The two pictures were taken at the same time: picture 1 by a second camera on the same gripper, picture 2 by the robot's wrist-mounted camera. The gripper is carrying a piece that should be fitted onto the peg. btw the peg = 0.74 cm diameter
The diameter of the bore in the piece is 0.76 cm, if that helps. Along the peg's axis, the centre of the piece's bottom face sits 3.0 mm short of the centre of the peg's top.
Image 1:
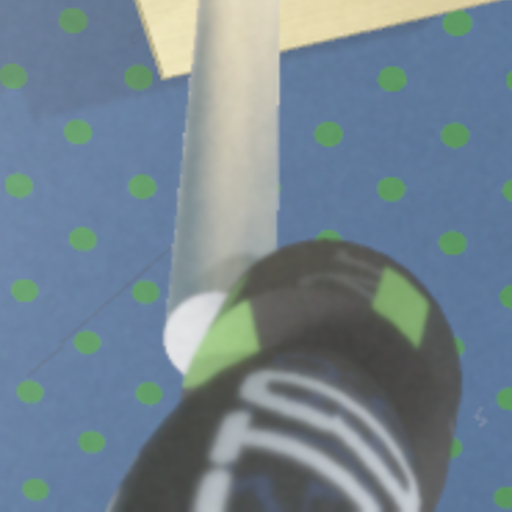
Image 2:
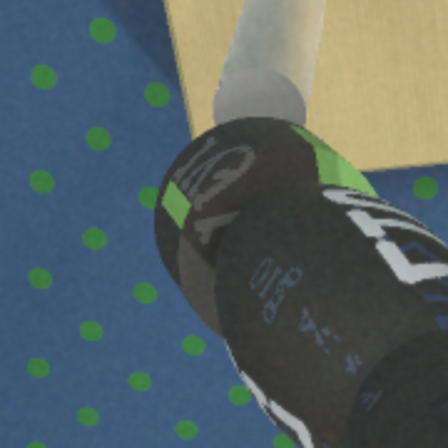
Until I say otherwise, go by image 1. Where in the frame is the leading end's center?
(334, 367)

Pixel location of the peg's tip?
(220, 339)

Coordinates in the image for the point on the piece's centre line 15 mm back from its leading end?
(294, 479)

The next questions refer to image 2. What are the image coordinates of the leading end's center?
(254, 217)

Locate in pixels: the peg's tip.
(259, 113)

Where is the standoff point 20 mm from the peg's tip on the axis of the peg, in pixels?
(233, 221)

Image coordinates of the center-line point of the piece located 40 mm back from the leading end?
(433, 413)

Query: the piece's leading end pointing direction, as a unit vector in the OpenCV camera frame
[-0.36, -0.44, 0.82]

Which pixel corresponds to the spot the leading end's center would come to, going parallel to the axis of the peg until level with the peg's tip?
(258, 202)

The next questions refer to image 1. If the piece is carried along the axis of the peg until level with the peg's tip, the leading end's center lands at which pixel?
(333, 333)

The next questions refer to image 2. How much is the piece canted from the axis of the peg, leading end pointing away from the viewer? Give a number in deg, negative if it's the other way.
+12.5

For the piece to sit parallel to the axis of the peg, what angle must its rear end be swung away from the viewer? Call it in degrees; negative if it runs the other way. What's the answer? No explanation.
+12.5

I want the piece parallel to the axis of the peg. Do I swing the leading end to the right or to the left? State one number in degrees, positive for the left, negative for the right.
-17.9

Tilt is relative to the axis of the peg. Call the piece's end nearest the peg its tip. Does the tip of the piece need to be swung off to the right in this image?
Yes.

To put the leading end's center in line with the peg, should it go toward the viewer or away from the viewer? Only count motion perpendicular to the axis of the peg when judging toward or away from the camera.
Toward

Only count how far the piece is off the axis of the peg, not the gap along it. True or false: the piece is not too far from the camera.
False
